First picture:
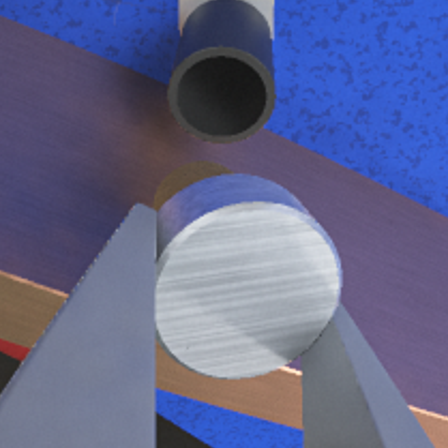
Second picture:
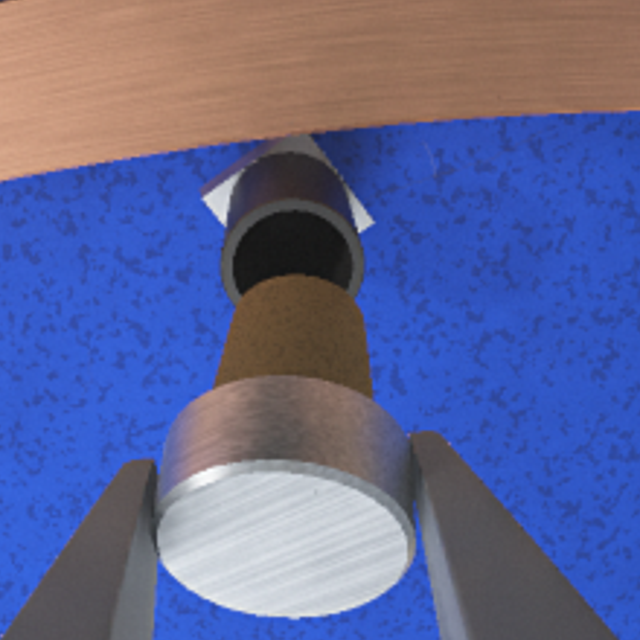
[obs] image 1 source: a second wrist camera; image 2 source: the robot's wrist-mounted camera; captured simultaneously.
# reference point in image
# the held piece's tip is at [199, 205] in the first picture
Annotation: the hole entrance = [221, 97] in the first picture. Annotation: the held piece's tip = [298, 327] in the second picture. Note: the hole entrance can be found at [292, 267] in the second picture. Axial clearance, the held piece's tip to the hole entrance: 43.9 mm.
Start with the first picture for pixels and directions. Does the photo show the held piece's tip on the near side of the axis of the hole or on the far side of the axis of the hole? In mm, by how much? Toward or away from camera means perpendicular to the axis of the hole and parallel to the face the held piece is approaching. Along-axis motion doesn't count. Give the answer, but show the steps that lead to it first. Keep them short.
The first picture: tip at [199, 205], hole at [221, 97]
The second picture: tip at [298, 327], hole at [292, 267]
Let g be the gap along the axis, d the offset away from the first picture's camera, and s the offset to the right in the first picture
s ≈ -2.8 mm
In the first picture it looks 23.4 mm out along the axis: 0.43 g + 0.9 d + 0.02 s = 23.4
In the second picture it looks 9.1 mm out along the axis: 0.33 g - 0.84 d + 0.43 s = 9.1
Solving: g = 44.0 mm, d = 5.0 mm
So: 5.0 mm to the far side
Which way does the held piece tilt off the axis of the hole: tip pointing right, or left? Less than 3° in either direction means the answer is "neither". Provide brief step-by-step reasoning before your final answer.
Tip at [199, 205]
30 mm back along its center line: [232, 267]
If it were straight, that would be at [190, 300]
The difference has a component of 38.5 px right
At about 5.61 px/mm, that's 38.5 / 5.61 = 6.9 mm
Its back end leans asin(6.9 / 30) = 13° that way, so its tip points left
So: Left
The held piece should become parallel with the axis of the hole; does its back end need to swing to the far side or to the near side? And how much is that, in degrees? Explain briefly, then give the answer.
Tip at [199, 205]
30 mm back along its center line: [232, 267]
If it were straight, that would be at [190, 300]
The difference has a component of 30.1 px to the near side
At about 4.22 px/mm, that's 30.1 / 4.22 = 7.1 mm
Its back end leans asin(7.1 / 30) = 14° that way, so its tip points to the far side
So: 14° to the far side
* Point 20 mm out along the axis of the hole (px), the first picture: [218, 133]
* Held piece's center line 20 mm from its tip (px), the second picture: [291, 423]
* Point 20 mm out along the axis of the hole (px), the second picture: [295, 304]
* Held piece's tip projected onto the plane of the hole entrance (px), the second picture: [292, 240]
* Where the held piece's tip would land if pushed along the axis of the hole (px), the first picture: [209, 112]
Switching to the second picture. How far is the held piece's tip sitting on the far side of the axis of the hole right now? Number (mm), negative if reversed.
-5.6
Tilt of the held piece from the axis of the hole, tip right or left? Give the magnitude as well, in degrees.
6° right
